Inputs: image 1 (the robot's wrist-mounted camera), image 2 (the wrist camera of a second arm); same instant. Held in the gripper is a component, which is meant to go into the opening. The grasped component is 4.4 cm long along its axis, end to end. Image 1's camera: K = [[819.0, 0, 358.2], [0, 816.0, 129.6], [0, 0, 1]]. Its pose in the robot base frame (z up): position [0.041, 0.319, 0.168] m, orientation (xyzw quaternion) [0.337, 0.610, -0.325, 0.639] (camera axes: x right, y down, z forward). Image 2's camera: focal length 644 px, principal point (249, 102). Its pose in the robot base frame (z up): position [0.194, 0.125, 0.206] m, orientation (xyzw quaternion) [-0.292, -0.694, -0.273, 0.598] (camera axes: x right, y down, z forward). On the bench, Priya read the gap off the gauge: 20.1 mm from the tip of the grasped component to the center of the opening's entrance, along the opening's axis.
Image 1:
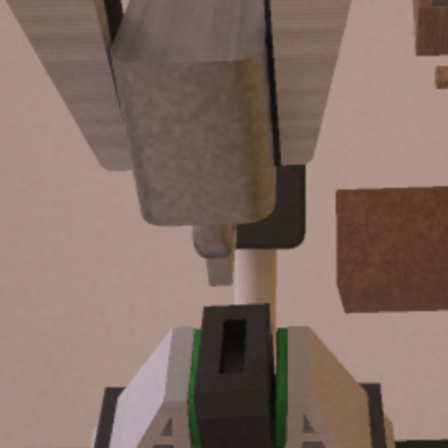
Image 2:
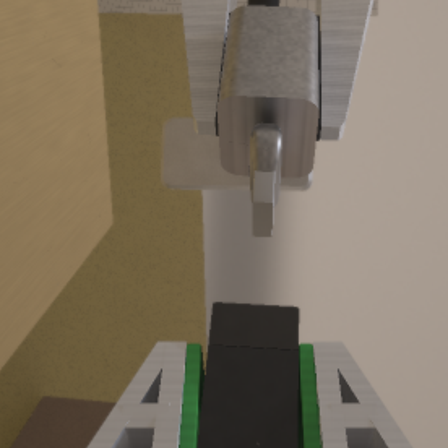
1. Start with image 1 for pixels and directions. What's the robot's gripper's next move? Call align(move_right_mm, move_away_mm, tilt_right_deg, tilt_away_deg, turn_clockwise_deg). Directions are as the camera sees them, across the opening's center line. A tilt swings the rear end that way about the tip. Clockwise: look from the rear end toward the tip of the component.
align(0.0, 0.0, 0, 0, 0)

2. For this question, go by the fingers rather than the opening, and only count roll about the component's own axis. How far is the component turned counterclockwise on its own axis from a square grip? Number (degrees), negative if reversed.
0.0
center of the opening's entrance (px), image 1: (233, 345)
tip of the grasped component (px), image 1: (223, 261)
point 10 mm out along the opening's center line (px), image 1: (228, 305)
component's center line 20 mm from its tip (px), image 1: (211, 162)
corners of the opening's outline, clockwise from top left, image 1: (223, 320), (247, 318), (243, 372), (218, 374)
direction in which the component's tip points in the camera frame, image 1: [-0.01, 0.83, 0.56]
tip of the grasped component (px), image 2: (262, 220)
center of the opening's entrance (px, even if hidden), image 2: (256, 332)
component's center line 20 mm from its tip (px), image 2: (267, 132)
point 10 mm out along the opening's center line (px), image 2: (259, 273)
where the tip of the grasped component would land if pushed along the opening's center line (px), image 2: (256, 332)
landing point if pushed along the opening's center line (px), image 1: (233, 345)
